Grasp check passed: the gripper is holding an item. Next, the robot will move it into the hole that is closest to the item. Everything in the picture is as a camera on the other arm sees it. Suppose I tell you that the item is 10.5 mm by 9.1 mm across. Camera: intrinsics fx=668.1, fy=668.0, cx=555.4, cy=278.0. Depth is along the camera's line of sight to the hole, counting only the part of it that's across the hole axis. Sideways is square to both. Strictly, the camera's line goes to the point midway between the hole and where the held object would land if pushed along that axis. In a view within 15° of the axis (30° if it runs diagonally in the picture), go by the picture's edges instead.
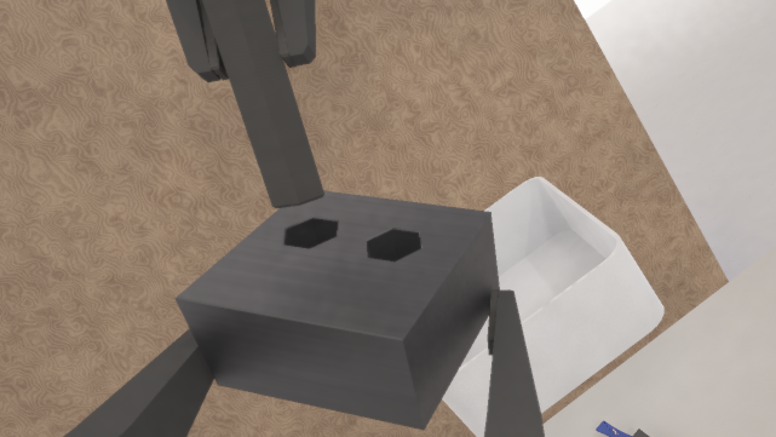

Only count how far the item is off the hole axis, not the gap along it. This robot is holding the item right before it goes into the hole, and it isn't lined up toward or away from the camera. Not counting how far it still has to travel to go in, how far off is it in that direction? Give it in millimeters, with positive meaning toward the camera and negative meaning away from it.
+5 mm

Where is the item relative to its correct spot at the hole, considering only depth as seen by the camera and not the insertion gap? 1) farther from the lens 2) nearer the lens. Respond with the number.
2

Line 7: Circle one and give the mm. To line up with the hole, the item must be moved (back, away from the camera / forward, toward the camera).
Back, away from the camera, 5 mm

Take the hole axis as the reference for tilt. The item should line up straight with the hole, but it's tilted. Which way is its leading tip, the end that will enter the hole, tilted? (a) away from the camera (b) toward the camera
b

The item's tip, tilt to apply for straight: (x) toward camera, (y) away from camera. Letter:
y
